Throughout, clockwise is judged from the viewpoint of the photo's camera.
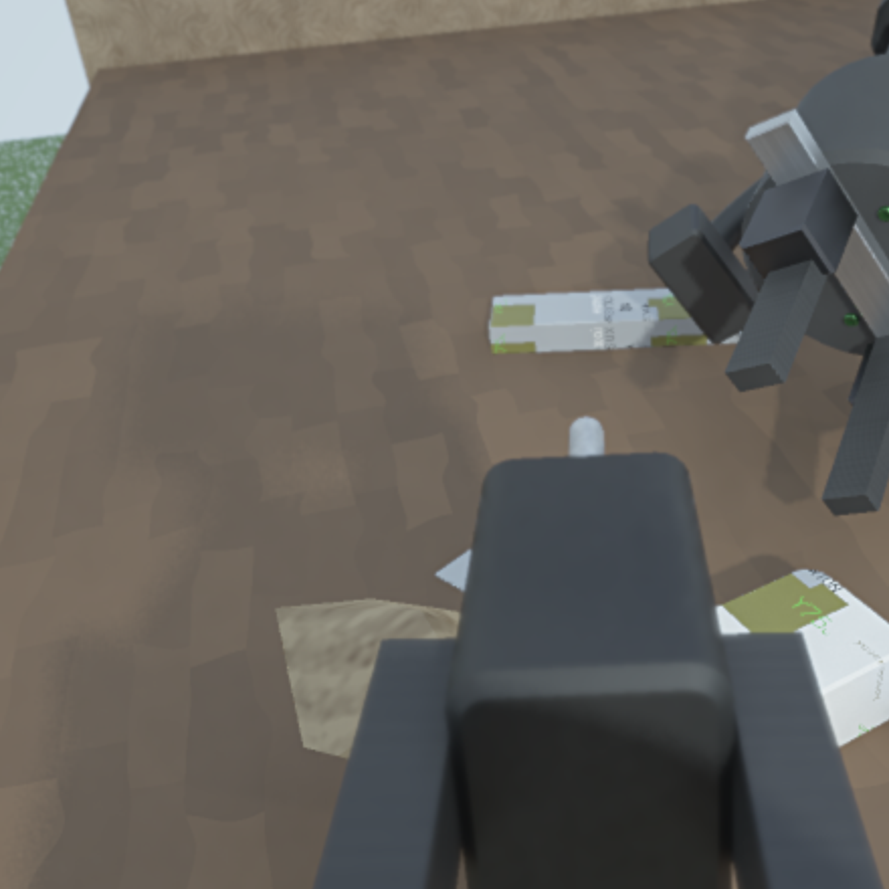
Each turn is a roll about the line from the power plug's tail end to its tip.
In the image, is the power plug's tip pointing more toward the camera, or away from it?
away
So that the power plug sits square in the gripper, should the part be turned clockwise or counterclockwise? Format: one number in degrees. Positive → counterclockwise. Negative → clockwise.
-1.8
